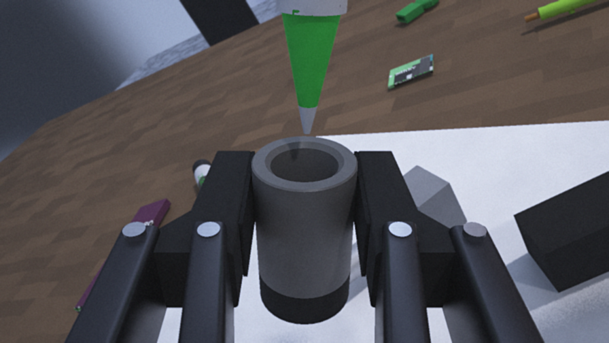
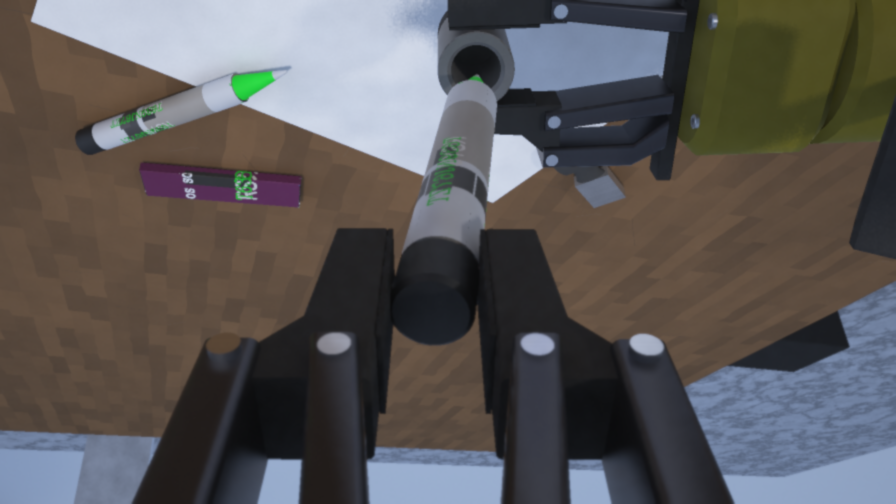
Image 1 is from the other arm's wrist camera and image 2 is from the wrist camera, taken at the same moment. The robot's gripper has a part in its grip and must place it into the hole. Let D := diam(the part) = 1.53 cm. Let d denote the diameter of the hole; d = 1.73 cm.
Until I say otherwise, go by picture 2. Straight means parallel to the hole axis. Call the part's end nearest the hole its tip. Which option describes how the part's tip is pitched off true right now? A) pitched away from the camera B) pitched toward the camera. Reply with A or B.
A
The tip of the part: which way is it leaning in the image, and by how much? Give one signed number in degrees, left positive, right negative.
-5.6°
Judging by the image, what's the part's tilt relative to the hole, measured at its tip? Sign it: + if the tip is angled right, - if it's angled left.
5.6°
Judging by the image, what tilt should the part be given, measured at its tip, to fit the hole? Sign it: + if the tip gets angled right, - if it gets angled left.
-5.6°
